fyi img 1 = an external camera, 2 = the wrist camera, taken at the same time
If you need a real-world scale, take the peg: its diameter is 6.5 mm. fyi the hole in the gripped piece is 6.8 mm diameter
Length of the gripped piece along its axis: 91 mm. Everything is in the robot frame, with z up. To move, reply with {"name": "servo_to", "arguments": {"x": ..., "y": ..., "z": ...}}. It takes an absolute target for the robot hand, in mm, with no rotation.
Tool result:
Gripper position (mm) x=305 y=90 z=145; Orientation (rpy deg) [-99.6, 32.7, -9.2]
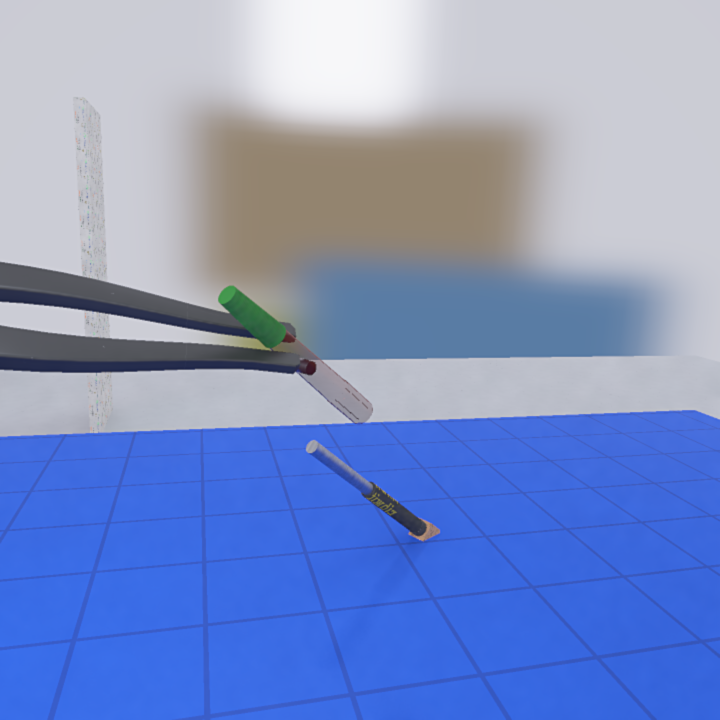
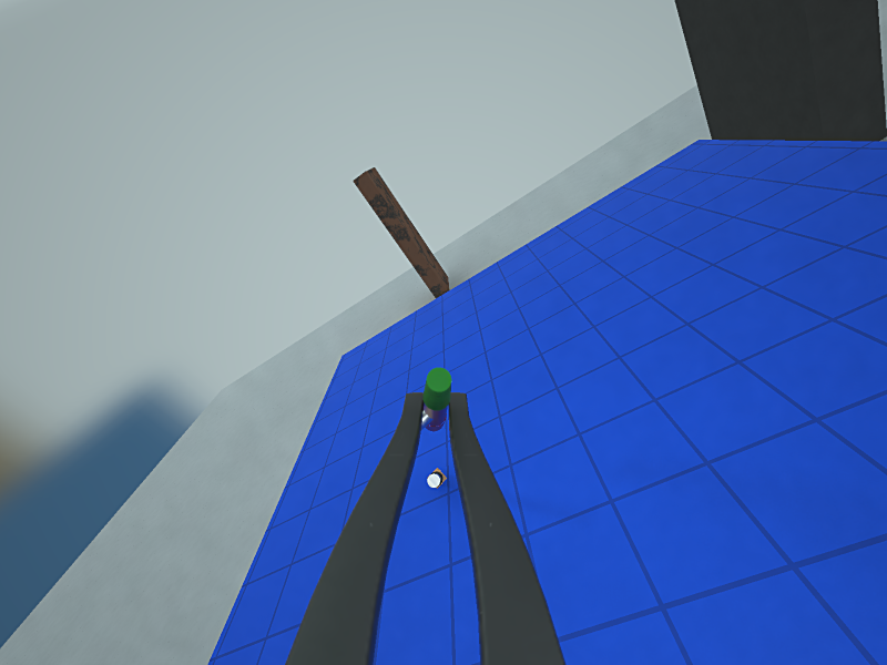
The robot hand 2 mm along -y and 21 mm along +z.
{"name": "servo_to", "arguments": {"x": 305, "y": 88, "z": 166}}
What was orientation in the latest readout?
[-99.6, 32.7, -9.2]
